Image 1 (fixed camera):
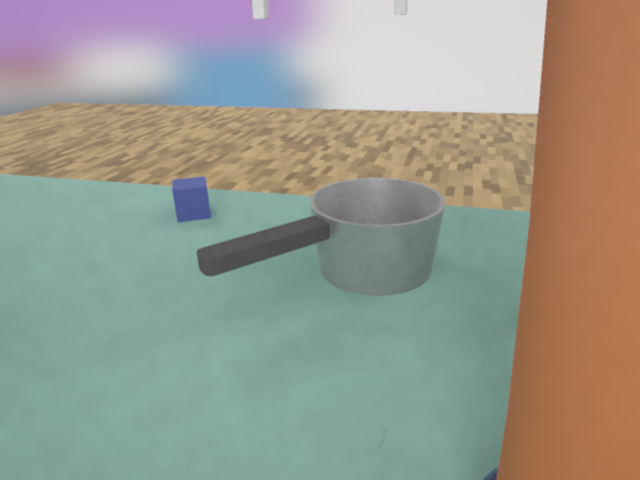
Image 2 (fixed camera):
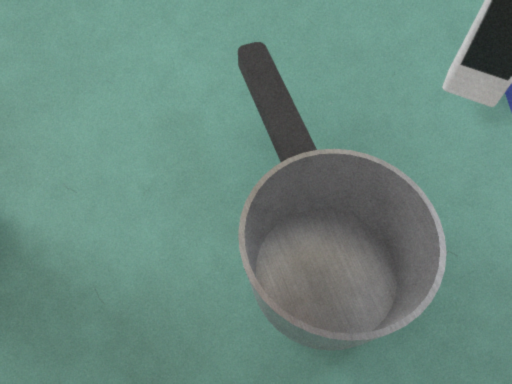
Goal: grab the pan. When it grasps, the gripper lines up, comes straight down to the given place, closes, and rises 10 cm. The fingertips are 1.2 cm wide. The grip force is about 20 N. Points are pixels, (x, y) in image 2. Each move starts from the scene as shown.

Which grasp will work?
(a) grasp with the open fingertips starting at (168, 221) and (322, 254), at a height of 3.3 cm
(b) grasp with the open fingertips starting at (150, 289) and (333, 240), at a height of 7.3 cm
(a)

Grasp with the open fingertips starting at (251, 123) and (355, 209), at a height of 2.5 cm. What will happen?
A finger hits the pan on the way in.

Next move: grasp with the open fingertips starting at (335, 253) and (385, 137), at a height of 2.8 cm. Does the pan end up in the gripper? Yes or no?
Yes

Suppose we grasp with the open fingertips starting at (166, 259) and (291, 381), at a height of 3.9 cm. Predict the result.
The fingers miss it, and close on air.

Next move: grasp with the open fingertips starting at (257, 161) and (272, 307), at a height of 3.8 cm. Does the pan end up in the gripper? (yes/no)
no

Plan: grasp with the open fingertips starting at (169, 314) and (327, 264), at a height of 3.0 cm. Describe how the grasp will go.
It's held firmly, and lifts cleanly.
